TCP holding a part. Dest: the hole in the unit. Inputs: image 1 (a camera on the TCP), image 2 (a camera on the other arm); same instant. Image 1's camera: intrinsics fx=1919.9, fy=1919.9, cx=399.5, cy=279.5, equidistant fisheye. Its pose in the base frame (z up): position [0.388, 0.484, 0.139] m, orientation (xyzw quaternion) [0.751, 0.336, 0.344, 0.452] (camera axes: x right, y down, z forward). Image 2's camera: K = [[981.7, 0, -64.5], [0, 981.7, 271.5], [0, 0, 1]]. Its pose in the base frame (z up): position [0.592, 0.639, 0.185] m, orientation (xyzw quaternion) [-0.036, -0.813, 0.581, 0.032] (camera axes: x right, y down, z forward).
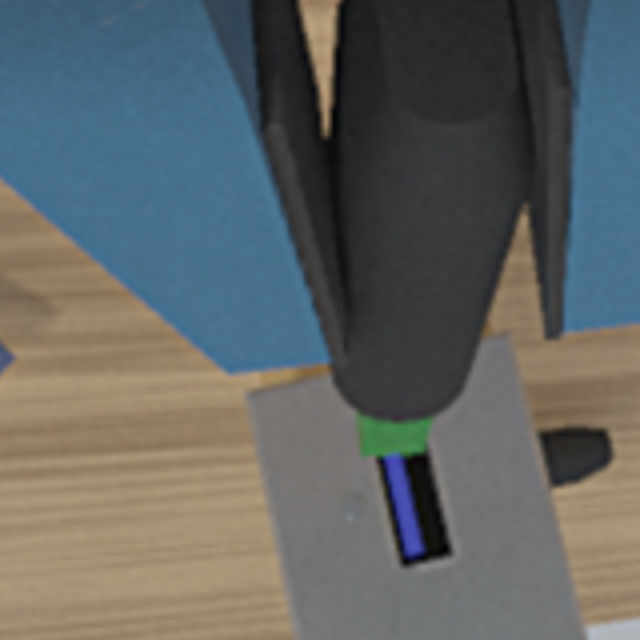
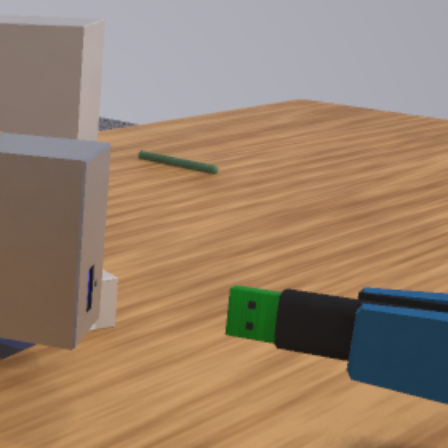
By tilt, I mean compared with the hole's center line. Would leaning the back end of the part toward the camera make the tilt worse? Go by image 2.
Yes
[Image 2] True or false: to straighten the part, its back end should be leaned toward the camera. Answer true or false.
false
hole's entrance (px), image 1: [412, 495]
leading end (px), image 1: [383, 371]
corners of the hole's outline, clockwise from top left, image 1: [370, 435], [423, 423], [454, 556], [400, 569]
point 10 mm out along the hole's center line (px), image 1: [405, 466]
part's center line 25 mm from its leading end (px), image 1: [407, 238]
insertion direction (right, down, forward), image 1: [0.06, 0.35, 0.93]
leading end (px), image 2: [229, 309]
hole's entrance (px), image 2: [90, 288]
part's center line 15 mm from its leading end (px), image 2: [292, 320]
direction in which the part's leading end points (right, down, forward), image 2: [-0.86, -0.15, 0.50]
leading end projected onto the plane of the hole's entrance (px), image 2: [90, 288]
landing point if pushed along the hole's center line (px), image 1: [412, 496]
